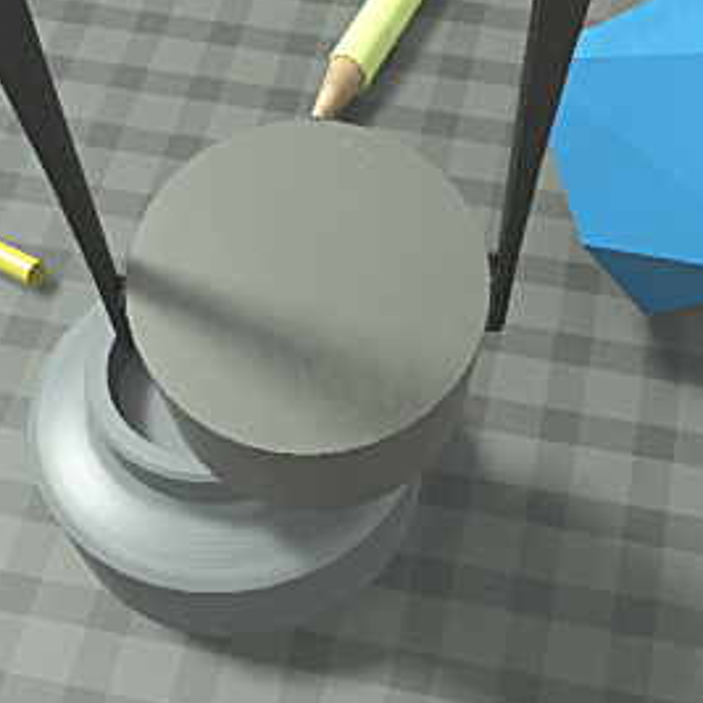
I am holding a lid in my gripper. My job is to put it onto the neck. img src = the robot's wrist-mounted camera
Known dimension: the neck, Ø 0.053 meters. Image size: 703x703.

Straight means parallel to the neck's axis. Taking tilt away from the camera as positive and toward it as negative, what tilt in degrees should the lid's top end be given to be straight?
+11°

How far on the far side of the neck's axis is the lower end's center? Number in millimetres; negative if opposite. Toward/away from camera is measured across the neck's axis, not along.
-10
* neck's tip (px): (215, 363)
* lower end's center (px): (316, 365)
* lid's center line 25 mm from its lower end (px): (309, 296)
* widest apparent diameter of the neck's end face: 255 px
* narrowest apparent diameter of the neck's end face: 209 px
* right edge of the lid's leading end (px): (465, 339)
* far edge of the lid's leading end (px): (290, 229)
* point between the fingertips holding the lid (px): (313, 334)
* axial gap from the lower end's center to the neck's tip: 8 mm
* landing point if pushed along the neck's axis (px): (319, 390)
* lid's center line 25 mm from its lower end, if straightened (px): (308, 271)
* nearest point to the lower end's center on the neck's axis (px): (208, 337)
